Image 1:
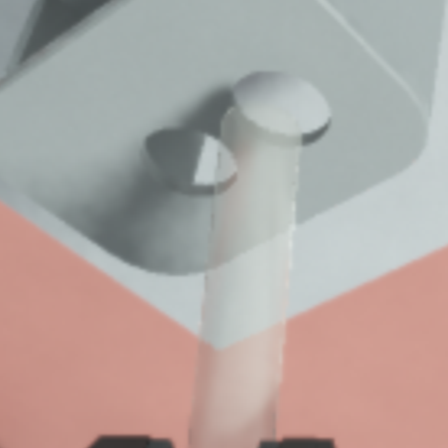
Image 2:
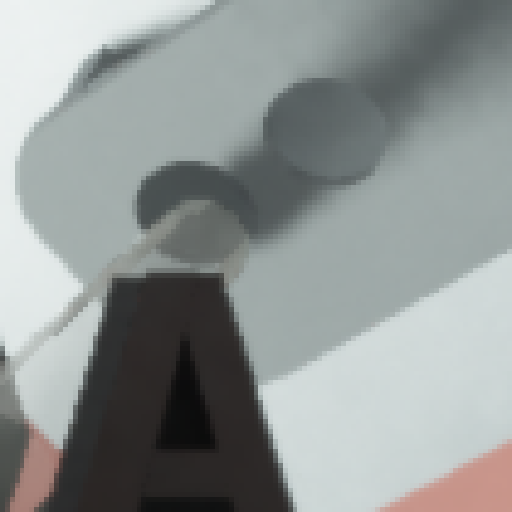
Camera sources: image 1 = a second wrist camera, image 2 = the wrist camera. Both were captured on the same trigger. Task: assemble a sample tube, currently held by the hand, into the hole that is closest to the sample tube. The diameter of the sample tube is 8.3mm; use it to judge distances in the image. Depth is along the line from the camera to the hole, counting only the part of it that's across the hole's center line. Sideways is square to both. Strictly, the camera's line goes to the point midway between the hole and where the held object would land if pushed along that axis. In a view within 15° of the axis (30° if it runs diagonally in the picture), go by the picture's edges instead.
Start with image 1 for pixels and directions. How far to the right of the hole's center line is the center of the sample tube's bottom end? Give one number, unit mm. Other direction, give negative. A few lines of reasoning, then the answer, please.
Tip at (262, 120), hole at (280, 110)
Gap along the axis ≈ 3.0 mm
Pushed straight in, it lands at (267, 101)
Its miss has a component of 14.9 px left
Scale that way ≈ 9.53 px/mm
Offset = 14.9 / 9.53 = 1.6 mm
Final answer: -1.6

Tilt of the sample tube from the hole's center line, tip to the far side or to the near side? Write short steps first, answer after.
If it were straight, the sample tube would be seen about 44° from end-on
It's seen about 61° from end-on
Its back end leans 61 - 44 = 17° to the far side, so its tip points to the near side
Final answer: near side

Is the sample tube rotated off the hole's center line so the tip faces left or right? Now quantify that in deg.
left, 7°
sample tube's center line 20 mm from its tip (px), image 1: (245, 293)
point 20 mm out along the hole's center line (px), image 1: (248, 246)
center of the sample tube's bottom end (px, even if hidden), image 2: (204, 243)
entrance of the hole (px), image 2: (195, 213)
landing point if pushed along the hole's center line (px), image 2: (210, 225)

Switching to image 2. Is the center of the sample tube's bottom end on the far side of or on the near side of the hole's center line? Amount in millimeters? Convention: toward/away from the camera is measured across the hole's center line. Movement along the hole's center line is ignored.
far side, 0.7 mm

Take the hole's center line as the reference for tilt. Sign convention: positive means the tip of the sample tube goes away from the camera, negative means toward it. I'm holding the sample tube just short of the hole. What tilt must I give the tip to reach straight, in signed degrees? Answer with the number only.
-17

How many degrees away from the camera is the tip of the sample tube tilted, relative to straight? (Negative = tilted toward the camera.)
17°
